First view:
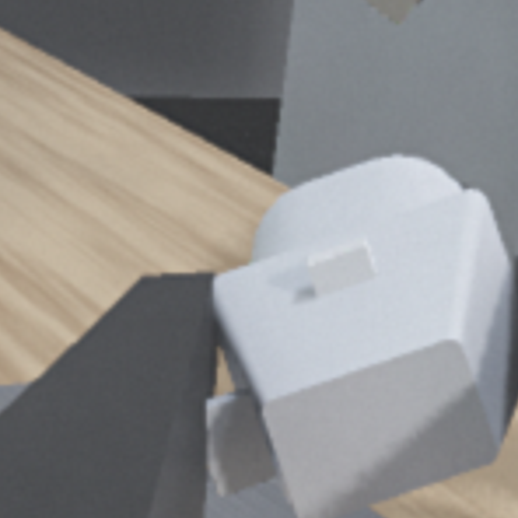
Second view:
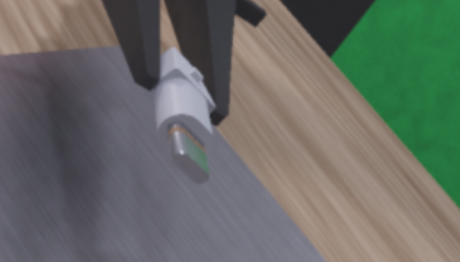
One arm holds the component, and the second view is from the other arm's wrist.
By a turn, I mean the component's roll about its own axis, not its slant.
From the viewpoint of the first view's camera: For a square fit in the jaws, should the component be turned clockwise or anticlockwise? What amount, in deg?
Clockwise, 16.3°

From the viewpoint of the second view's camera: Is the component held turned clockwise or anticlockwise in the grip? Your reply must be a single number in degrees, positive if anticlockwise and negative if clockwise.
-16.3

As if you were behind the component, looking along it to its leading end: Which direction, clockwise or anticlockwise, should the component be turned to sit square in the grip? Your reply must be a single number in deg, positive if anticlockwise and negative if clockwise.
-16.3
